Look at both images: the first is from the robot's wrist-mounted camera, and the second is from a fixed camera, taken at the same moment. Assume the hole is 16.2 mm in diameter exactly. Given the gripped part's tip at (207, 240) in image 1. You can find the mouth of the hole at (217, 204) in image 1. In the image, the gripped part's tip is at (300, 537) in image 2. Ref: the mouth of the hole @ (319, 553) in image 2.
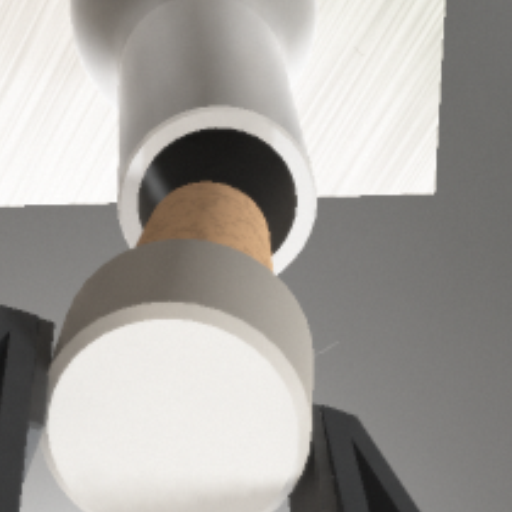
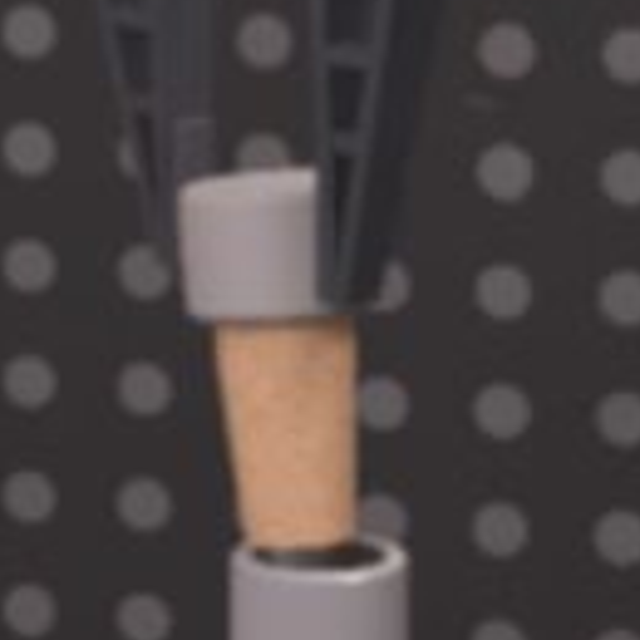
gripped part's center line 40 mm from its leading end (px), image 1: (174, 423)
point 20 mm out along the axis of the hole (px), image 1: (227, 285)
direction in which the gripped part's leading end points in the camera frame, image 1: [0.07, -0.48, 0.87]
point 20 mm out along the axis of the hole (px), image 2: (321, 387)
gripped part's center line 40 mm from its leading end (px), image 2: (273, 198)
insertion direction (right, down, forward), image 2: [0.01, 0.99, 0.15]
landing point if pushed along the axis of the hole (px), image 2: (300, 558)
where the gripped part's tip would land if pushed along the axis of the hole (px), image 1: (206, 231)

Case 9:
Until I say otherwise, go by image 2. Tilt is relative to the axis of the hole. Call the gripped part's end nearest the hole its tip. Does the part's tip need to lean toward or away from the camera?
It needs to lean away from the camera.

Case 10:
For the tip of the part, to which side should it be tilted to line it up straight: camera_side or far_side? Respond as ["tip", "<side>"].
["tip", "far_side"]

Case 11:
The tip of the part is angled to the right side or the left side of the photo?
It is angled to the right side.

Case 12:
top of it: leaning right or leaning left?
left

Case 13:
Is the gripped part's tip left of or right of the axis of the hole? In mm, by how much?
left, 2.3 mm
